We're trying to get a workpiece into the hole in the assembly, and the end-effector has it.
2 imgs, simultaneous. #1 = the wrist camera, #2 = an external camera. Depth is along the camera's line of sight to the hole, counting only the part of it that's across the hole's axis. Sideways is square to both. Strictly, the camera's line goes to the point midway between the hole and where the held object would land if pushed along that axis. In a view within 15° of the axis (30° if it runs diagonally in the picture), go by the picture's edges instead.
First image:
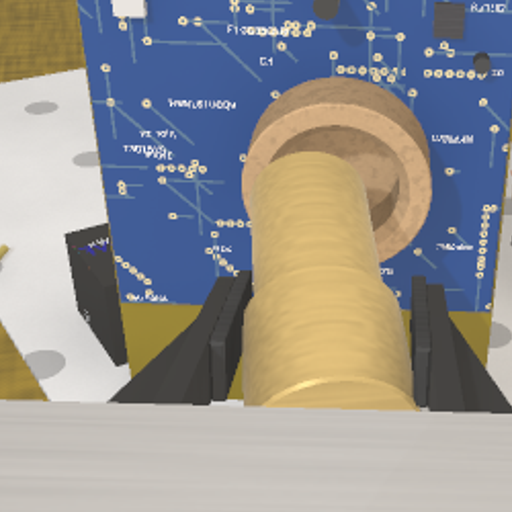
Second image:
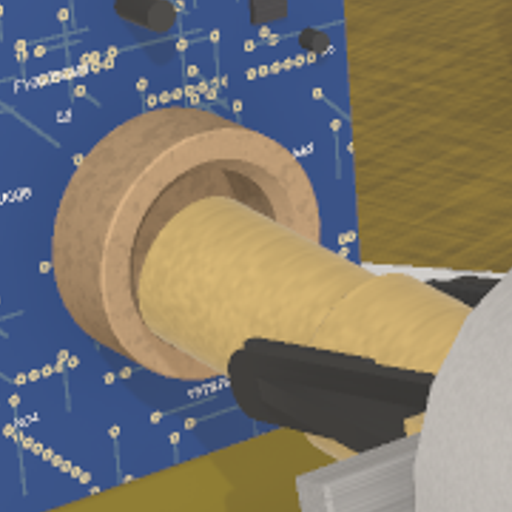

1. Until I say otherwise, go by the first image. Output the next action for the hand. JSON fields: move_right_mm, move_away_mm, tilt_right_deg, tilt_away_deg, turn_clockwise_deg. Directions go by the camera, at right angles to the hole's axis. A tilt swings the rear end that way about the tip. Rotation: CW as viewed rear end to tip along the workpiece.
{"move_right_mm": 5.1, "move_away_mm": -0.1, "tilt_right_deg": -9, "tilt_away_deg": -8, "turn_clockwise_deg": 0}
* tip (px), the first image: (308, 198)
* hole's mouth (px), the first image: (336, 192)
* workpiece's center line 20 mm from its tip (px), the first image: (316, 270)
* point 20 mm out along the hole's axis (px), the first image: (331, 247)
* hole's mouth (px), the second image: (214, 256)
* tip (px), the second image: (198, 269)
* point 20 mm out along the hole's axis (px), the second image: (297, 295)
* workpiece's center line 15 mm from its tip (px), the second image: (273, 311)
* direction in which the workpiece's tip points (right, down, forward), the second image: [-0.74, -0.38, 0.56]
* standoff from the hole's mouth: 4 mm
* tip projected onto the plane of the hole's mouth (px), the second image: (183, 262)
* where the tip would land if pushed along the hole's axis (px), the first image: (310, 189)
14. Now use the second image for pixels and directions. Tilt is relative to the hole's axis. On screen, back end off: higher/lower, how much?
Lower, 2.3°
